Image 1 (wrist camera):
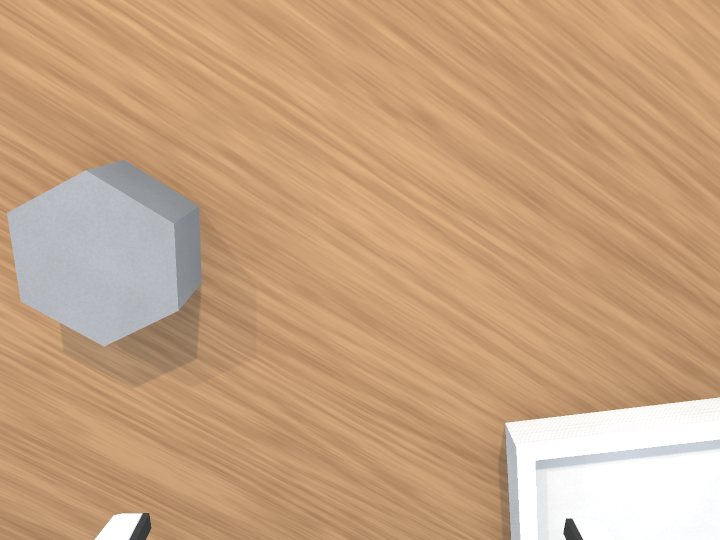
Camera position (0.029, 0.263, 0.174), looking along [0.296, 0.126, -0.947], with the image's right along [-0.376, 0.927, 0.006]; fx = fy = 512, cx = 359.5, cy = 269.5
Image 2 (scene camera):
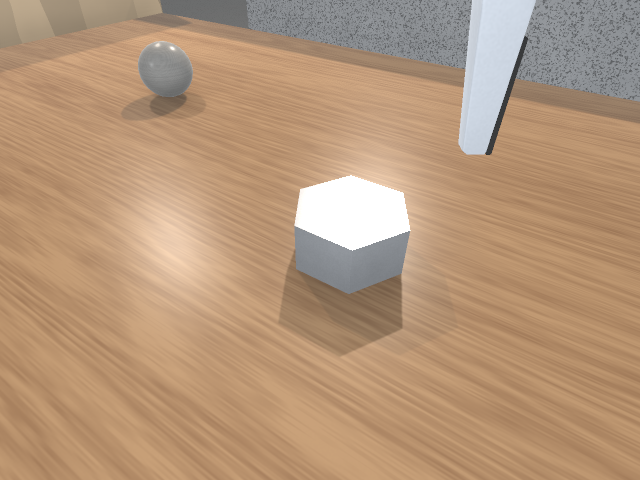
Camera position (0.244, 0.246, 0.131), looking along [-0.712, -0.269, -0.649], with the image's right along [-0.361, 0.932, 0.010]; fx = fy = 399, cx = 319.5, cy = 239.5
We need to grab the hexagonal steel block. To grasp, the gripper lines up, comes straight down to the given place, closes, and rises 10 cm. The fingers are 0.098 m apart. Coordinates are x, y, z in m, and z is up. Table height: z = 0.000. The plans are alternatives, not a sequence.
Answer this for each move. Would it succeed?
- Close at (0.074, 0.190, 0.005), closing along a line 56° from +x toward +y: No.
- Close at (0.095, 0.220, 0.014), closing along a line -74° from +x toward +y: Yes.
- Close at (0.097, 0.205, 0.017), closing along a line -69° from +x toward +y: Yes.
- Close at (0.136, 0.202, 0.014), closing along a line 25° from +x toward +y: No.
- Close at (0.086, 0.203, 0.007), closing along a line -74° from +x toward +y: No.
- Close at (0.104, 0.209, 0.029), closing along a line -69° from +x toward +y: No.
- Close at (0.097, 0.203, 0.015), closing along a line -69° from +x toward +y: Yes.
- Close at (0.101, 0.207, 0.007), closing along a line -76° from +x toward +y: Yes.
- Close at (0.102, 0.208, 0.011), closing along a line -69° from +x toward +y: Yes.
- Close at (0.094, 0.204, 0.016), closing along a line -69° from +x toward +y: Yes.
